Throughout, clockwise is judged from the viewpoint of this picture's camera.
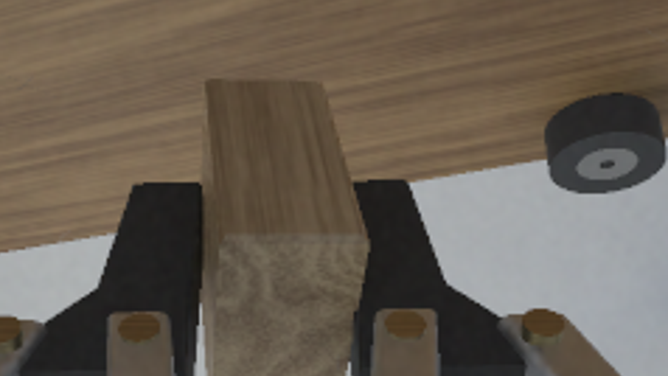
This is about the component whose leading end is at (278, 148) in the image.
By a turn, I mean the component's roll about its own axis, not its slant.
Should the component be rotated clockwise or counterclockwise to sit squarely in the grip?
clockwise

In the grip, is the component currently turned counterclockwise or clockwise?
counterclockwise
